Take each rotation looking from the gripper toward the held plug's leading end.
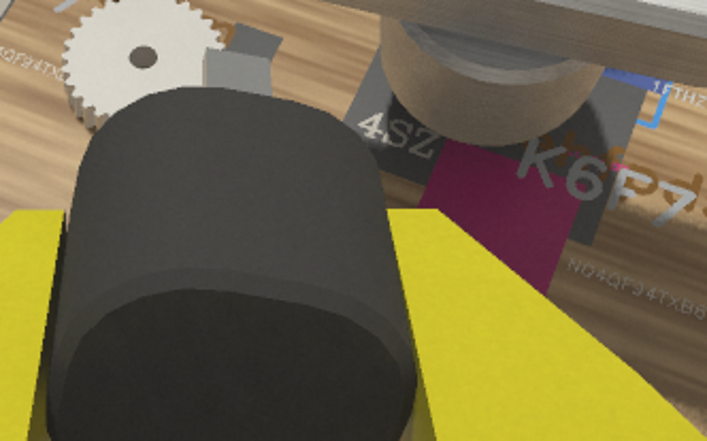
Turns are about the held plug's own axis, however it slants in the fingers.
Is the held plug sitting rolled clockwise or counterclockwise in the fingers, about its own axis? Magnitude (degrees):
Clockwise, 13 degrees
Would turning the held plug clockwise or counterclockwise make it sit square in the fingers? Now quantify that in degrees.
Counterclockwise, 13 degrees
